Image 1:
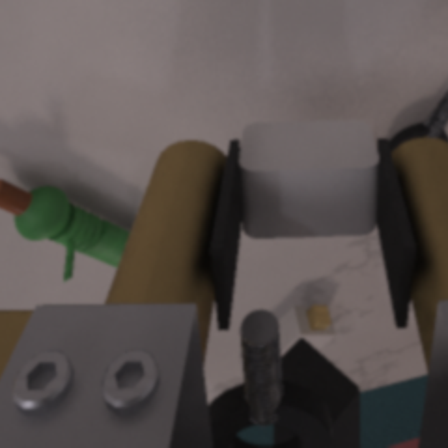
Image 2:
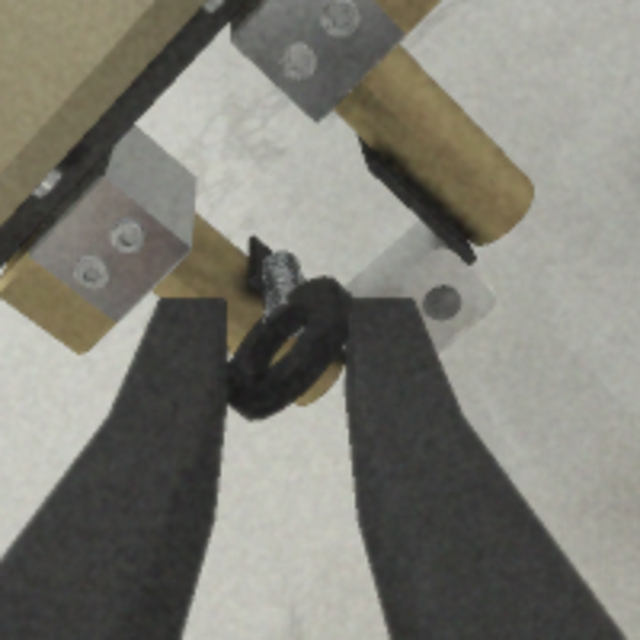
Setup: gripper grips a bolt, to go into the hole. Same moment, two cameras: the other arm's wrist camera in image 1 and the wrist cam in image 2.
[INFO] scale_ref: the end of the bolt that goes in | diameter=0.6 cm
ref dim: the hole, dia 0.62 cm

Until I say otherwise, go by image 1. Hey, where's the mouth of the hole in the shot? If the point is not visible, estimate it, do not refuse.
[336, 215]
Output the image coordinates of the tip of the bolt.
[259, 326]
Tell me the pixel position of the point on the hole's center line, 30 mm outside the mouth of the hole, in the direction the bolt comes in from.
[334, 332]
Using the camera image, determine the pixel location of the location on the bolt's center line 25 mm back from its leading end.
[266, 433]
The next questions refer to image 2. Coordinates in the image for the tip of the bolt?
[281, 267]
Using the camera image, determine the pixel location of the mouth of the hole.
[442, 303]
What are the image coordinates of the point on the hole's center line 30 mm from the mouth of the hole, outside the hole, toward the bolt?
[473, 401]
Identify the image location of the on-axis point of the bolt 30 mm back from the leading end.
[288, 363]
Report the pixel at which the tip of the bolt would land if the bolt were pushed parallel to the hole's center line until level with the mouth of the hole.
[281, 267]
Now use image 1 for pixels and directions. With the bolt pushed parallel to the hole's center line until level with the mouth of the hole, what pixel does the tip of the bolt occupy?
[259, 325]
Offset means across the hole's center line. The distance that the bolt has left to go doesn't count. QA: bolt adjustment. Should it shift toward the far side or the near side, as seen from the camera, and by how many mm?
Far side, 22.6 mm
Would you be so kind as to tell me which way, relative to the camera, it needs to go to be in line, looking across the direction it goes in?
Away from the camera
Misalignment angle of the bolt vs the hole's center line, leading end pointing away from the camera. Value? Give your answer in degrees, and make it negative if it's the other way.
-1.9
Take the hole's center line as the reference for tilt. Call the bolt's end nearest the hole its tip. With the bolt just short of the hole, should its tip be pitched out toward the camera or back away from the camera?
Back away from the camera
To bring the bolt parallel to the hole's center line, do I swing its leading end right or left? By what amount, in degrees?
right, 0.7 degrees
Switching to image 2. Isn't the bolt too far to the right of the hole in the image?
No
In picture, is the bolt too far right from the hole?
No
